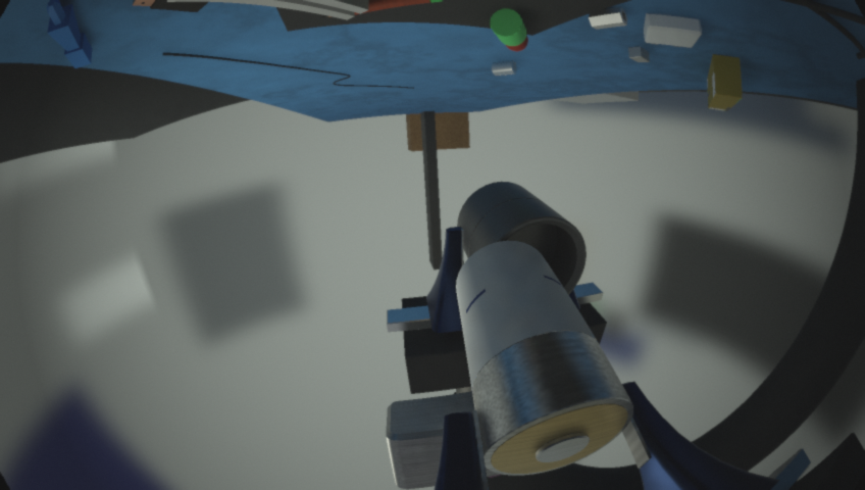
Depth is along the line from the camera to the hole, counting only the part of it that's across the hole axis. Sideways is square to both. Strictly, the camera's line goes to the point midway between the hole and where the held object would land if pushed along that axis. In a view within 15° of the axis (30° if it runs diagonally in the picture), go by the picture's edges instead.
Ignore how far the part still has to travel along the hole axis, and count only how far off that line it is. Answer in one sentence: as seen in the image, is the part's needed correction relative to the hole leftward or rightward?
Its needed correction is rightward.
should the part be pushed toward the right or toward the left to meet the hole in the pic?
toward the right
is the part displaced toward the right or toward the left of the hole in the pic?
toward the left
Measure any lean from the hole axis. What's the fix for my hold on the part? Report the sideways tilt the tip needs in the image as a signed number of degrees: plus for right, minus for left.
-4°
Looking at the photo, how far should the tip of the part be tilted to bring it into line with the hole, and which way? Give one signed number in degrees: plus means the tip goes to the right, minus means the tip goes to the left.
-4°
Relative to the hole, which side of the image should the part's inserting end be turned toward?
Left
